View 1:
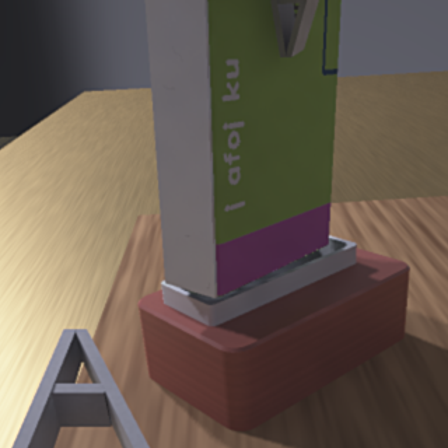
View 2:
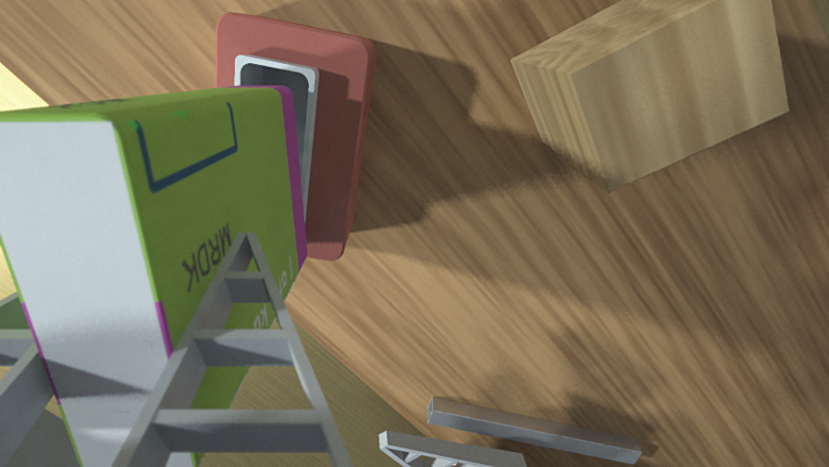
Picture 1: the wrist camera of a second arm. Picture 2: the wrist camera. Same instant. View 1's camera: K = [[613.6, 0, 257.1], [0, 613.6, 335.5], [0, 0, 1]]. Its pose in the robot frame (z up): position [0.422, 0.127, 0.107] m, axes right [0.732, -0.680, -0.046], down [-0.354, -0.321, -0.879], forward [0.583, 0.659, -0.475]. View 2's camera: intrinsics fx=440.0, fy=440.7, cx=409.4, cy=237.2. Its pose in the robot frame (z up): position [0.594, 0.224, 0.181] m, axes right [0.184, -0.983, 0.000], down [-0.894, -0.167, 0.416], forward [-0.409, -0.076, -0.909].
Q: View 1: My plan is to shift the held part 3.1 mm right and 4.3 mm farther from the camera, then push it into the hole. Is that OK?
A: Not yet. Tilt the held part's back end 3 degrees left and 2 degrees closer to the camera, pivoting on its tip. Twist it 11 degrees clockwise, as seen from its back end. Then make that move, and slide it straight in.
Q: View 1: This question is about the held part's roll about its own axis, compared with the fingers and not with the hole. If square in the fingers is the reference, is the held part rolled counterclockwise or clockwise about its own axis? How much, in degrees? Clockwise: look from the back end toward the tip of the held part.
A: 0 degrees
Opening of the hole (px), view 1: [264, 262]
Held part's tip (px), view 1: [254, 261]
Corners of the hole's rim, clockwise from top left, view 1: [166, 282], [305, 230], [352, 244], [211, 302]
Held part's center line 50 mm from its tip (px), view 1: [254, 90]
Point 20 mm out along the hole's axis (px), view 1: [261, 201]
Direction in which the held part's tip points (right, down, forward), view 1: [0.00, 0.90, 0.44]
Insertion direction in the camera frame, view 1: [0.05, 0.88, 0.48]
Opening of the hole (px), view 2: [270, 162]
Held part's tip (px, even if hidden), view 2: [270, 179]
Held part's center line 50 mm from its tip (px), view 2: [210, 229]
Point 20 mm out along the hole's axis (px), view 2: [250, 180]
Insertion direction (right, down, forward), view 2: [0.00, -0.42, 0.91]
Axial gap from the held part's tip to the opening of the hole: 2.1 mm
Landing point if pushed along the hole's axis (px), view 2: [272, 177]
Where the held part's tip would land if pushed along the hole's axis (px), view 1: [255, 267]
